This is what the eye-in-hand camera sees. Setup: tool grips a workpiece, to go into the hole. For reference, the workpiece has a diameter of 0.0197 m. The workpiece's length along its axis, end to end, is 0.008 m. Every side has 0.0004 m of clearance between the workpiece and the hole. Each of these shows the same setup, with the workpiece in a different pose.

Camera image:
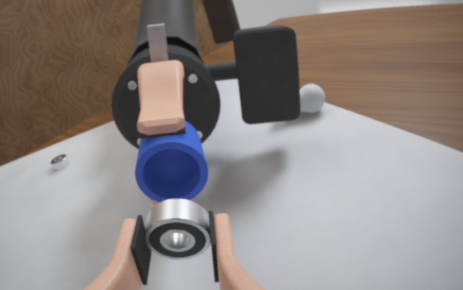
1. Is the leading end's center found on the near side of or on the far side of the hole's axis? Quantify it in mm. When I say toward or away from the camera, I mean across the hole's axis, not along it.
7.9 mm to the far side
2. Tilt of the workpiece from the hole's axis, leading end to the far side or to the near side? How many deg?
5.2° to the near side
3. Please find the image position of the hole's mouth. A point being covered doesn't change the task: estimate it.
[171, 175]
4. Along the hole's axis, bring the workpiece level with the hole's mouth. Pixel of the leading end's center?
[176, 193]
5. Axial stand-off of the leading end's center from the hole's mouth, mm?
16.1 mm

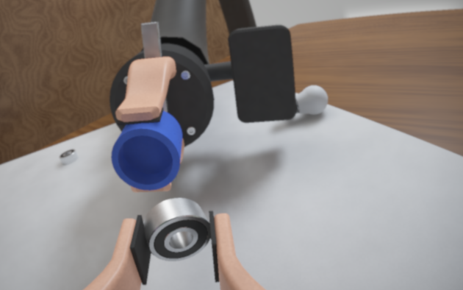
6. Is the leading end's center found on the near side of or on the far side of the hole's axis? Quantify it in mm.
8.0 mm to the far side
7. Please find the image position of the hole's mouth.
[145, 161]
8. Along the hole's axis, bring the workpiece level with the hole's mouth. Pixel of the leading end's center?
[176, 186]
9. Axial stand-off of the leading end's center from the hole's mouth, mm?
21.7 mm

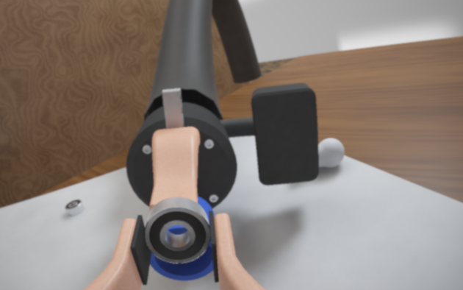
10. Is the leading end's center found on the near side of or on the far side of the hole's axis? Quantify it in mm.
15.2 mm to the near side
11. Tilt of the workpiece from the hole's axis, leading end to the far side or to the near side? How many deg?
9.8° to the far side
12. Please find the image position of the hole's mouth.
[183, 256]
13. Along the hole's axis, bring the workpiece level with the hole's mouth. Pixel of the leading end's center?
[177, 221]
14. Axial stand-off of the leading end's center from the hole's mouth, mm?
1.8 mm

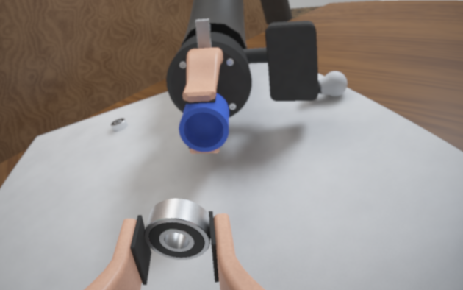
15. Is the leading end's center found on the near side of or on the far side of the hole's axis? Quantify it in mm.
1.3 mm to the near side
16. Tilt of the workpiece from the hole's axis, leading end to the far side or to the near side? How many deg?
0.0°
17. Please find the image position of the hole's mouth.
[203, 130]
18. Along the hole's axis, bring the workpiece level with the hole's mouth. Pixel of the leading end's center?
[199, 127]
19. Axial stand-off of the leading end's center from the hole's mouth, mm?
66.1 mm

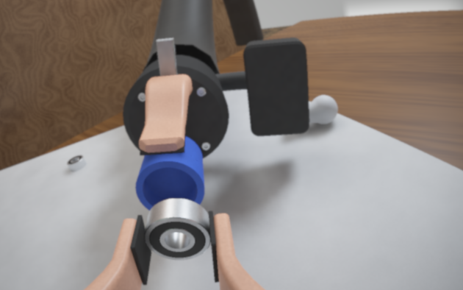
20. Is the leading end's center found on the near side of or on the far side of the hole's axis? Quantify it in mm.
1.0 mm to the near side
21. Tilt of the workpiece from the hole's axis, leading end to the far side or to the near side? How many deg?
3.2° to the near side
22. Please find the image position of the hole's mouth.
[169, 191]
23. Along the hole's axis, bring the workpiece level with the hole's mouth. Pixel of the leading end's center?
[180, 189]
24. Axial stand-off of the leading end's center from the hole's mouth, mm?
18.2 mm

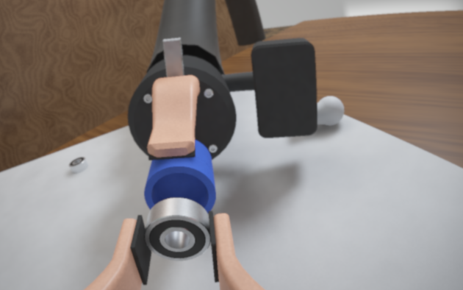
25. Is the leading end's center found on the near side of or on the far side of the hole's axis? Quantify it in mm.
0.0 mm
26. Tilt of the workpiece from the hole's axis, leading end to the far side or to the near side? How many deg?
0.0°
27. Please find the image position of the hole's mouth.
[179, 196]
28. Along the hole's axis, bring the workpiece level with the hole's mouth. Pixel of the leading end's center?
[179, 196]
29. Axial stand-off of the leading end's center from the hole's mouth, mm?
14.0 mm

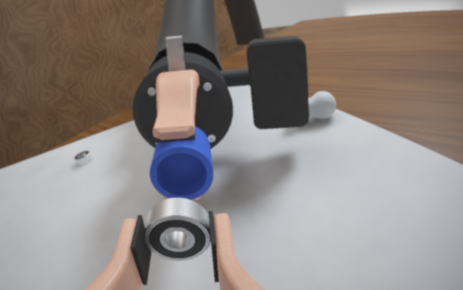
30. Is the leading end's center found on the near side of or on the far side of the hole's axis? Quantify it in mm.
0.0 mm
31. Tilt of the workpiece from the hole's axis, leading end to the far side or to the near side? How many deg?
0.0°
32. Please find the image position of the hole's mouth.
[181, 175]
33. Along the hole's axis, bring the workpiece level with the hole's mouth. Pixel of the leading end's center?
[181, 175]
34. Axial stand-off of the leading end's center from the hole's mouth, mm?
28.7 mm

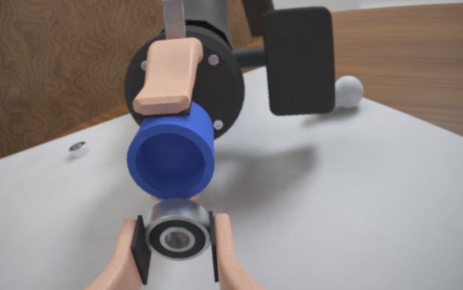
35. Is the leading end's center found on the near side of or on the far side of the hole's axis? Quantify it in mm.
19.4 mm to the far side
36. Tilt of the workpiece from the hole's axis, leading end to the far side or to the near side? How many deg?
0.8° to the far side
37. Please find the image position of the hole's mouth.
[169, 165]
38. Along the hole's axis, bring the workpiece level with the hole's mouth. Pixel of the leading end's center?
[179, 218]
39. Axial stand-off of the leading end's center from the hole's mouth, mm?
2.1 mm
